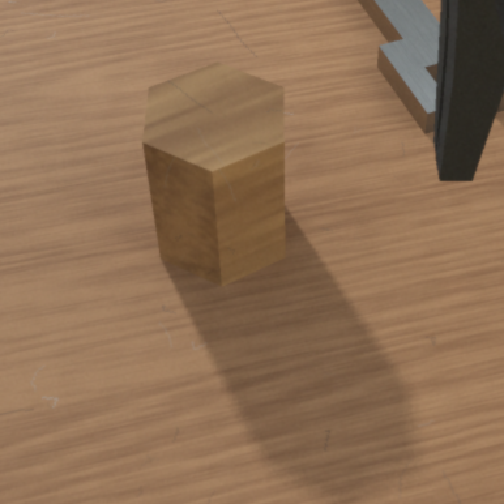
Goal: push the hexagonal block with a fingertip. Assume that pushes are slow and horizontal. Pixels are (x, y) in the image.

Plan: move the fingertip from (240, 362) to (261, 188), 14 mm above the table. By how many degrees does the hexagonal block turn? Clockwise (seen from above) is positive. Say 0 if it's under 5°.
-32
